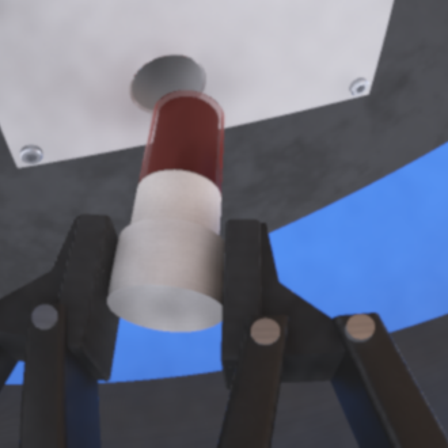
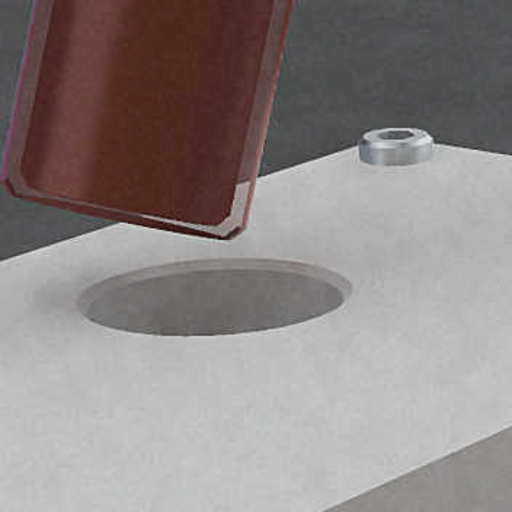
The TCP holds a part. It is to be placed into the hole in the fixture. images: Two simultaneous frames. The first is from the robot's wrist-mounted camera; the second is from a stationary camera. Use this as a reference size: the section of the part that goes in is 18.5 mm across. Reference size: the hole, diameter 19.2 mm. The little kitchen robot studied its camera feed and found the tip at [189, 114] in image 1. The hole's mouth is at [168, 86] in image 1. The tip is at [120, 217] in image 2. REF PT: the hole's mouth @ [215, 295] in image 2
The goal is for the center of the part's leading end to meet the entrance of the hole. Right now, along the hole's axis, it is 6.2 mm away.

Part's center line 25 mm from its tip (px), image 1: [179, 191]
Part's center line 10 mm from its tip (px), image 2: [147, 85]
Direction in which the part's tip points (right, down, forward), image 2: [-0.21, 0.98, 0.06]
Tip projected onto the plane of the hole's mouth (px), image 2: [126, 297]
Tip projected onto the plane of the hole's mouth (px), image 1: [183, 98]
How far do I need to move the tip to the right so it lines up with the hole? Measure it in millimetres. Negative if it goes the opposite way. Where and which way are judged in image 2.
6.5
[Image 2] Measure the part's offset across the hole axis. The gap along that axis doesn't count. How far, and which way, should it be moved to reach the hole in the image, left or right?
6.5 mm right
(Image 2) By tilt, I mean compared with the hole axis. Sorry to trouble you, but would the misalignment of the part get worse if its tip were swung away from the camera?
No
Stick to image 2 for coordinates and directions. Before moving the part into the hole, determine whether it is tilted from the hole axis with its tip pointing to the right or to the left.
Left
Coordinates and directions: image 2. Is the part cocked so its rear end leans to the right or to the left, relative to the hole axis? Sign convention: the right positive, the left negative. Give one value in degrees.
15
